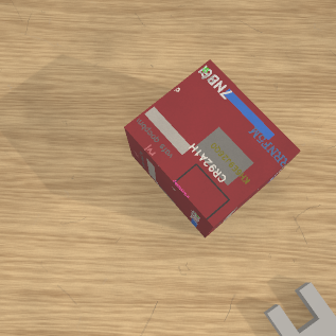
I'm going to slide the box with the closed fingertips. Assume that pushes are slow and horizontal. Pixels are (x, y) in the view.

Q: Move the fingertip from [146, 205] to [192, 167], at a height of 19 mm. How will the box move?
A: It slides along with almost no turn.
